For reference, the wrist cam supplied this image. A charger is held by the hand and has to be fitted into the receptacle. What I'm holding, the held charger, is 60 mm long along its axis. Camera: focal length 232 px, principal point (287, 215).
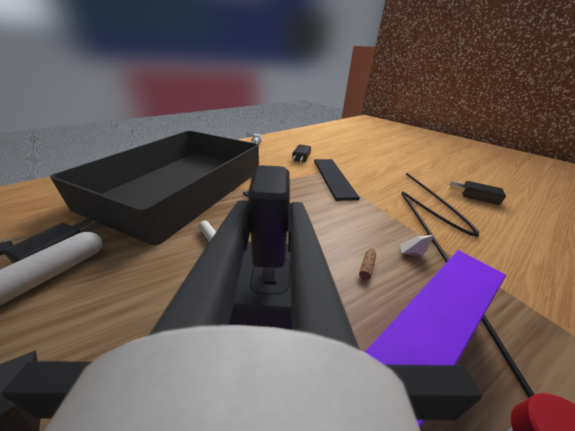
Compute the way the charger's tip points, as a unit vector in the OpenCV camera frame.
[-0.06, 0.78, 0.62]

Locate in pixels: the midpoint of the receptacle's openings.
(270, 273)

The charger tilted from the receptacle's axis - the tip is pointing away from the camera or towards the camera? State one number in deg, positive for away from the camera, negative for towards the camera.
3

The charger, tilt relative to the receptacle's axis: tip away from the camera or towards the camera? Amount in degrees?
3° away

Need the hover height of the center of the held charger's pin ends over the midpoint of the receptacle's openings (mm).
4.4

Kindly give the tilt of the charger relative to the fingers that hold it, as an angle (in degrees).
84

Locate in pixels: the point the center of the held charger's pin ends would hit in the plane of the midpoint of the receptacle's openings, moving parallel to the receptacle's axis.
(269, 276)

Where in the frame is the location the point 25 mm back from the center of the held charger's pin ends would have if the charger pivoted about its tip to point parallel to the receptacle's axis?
(269, 238)

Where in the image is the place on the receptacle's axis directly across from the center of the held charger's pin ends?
(270, 268)

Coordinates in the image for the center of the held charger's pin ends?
(269, 271)

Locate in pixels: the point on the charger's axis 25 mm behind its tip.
(269, 239)

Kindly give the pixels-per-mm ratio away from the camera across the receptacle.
1.3

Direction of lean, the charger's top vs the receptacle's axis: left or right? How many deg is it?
1° right
